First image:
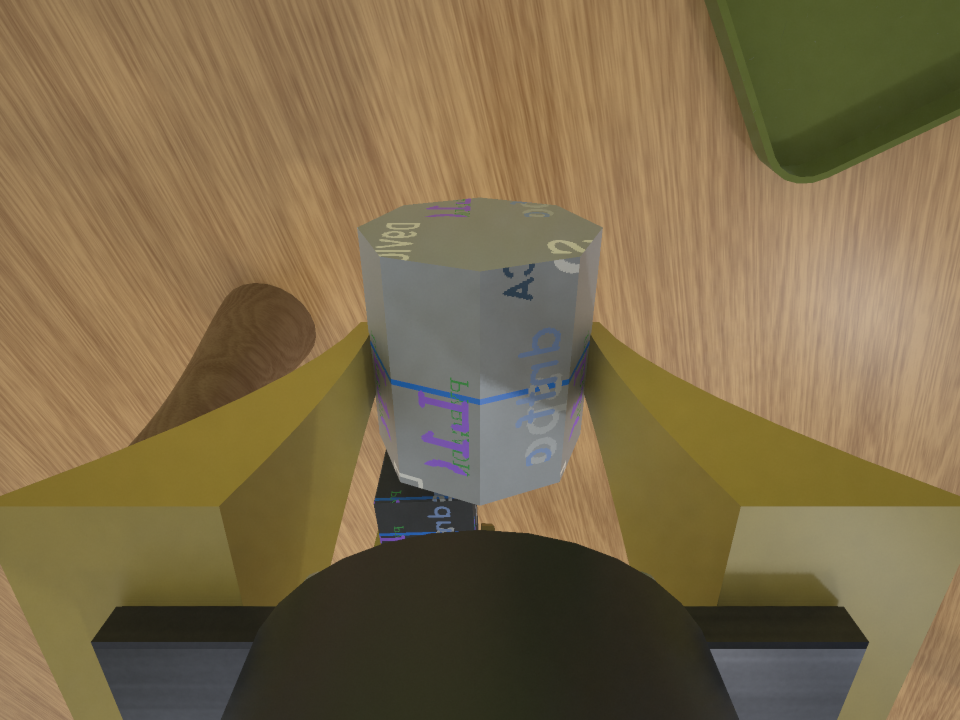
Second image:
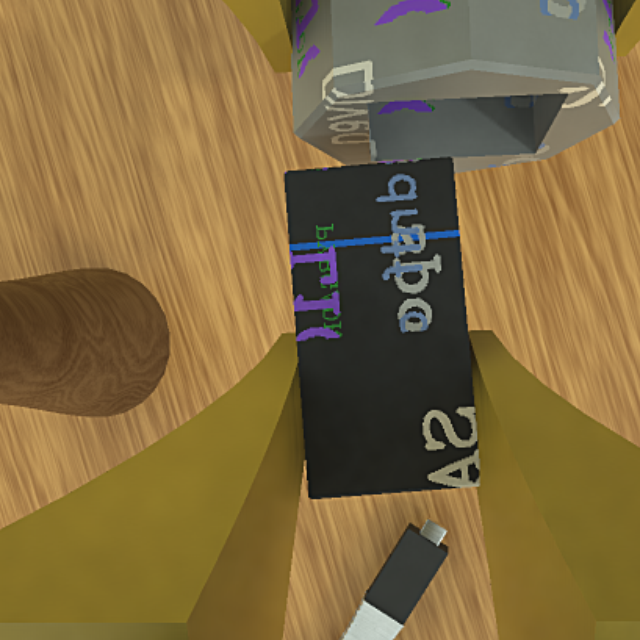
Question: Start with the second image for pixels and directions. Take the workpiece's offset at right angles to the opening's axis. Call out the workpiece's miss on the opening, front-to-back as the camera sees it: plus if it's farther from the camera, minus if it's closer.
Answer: -3 mm

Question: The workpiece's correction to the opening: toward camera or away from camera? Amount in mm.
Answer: Away from camera, 3 mm.

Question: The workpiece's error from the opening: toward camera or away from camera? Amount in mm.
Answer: Toward camera, 3 mm.

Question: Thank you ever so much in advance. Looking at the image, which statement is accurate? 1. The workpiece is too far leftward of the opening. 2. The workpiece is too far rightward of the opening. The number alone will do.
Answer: 1

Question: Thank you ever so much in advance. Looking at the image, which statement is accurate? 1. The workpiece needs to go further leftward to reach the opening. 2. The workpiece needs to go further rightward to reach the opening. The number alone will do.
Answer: 2

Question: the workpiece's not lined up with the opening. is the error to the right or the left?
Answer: to the left

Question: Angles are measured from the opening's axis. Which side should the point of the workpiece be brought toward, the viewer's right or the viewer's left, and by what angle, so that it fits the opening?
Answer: The viewer's right, 2°
